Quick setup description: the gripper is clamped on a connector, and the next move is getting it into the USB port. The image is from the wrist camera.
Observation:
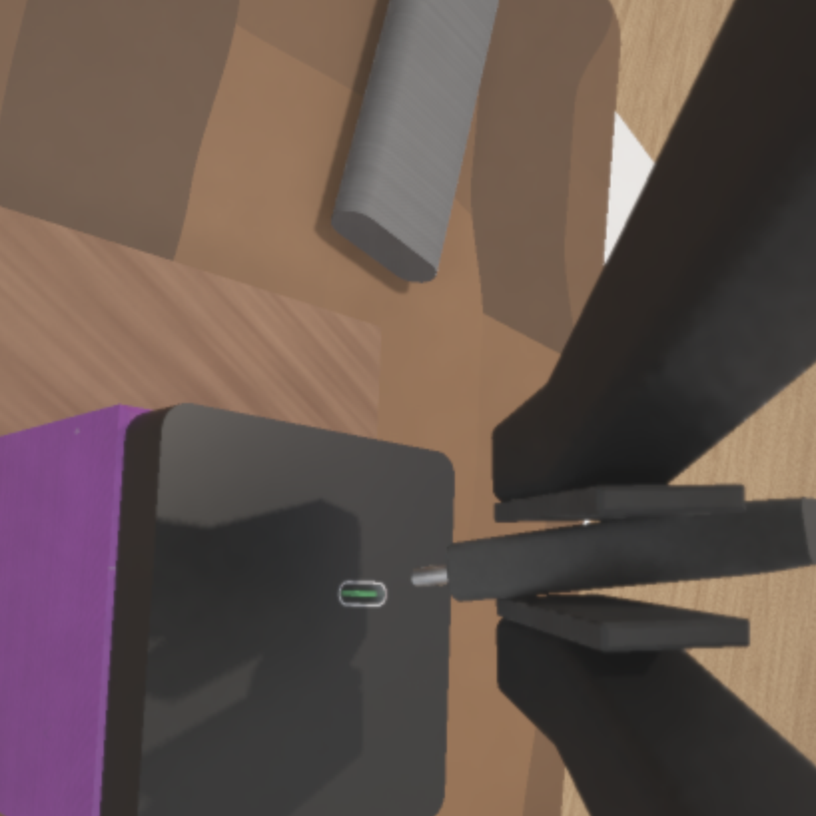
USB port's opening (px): x=362, y=593
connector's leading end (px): x=428, y=576
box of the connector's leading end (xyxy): [410, 566, 446, 587]
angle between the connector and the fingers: 44.2 deg
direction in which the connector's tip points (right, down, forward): [-0.76, 0.15, 0.64]
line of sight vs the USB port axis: 42.5 deg
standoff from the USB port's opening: 12.9 mm
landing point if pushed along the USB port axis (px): x=363, y=574
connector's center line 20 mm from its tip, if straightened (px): x=554, y=580

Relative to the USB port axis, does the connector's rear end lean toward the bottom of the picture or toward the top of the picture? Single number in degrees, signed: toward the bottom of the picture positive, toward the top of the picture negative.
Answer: -7.0

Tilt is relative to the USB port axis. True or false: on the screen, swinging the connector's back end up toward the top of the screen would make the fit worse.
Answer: True

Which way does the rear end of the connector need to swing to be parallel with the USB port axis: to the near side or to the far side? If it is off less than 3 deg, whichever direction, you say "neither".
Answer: near side

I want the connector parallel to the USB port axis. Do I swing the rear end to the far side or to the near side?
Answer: near side

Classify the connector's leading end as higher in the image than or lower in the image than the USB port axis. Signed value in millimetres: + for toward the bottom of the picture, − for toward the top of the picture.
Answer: -2.7

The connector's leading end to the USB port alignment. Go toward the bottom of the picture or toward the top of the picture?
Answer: down

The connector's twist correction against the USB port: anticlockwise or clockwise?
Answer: The twist correction is clockwise.

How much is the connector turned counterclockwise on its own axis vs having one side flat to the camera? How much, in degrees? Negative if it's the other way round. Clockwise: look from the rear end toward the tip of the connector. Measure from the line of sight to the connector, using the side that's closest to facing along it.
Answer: -1.7
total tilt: 9.9 deg
